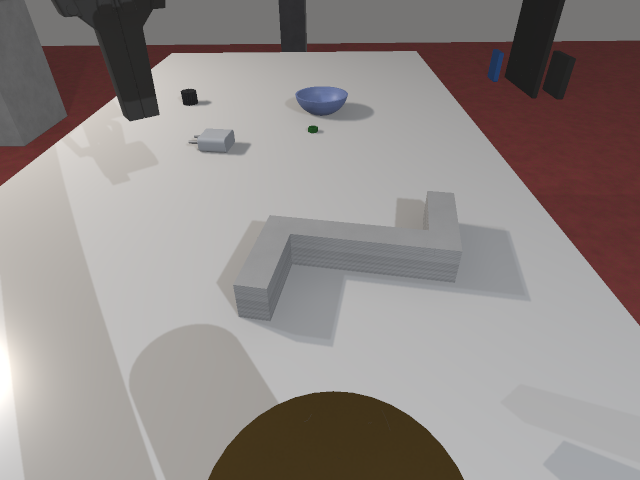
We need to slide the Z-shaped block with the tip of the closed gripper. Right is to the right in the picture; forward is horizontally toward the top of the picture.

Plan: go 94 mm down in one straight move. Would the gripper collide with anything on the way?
No.
